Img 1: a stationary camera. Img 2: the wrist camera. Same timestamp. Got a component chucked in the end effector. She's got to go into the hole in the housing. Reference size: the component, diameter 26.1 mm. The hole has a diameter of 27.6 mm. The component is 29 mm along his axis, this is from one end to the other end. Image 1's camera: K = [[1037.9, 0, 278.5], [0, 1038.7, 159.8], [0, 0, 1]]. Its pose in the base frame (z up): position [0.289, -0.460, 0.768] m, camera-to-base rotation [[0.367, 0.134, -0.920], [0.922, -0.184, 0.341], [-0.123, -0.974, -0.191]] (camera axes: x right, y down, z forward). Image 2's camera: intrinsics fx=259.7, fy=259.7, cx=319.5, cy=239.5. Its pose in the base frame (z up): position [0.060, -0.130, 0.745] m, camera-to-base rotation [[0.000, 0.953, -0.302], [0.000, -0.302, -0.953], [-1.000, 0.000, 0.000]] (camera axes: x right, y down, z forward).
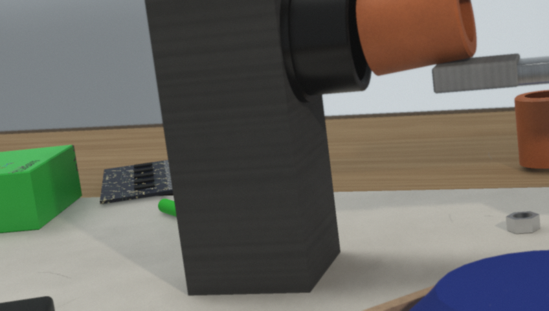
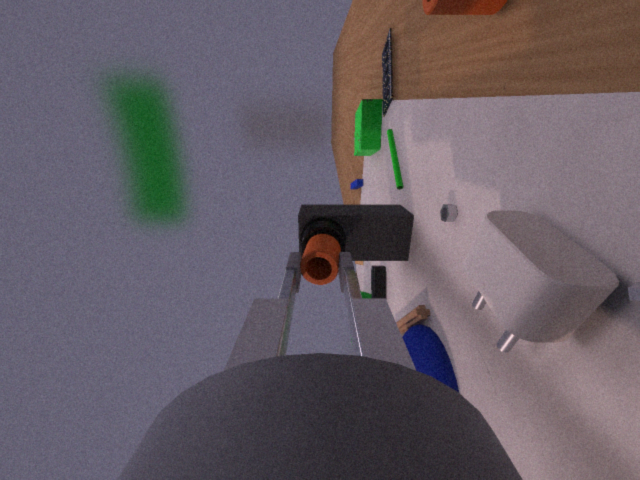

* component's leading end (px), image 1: (370, 33)
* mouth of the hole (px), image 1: (360, 34)
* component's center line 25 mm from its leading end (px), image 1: (452, 15)
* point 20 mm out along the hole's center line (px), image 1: (426, 27)
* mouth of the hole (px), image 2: (323, 247)
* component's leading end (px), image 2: (323, 249)
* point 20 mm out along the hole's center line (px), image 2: (323, 258)
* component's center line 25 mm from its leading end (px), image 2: (319, 265)
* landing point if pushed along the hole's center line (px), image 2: (323, 248)
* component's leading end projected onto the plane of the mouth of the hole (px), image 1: (360, 34)
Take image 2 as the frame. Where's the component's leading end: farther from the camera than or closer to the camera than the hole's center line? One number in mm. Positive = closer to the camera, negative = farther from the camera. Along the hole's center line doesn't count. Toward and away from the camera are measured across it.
-0.4
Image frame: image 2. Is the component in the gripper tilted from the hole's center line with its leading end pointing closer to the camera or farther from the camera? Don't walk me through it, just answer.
closer
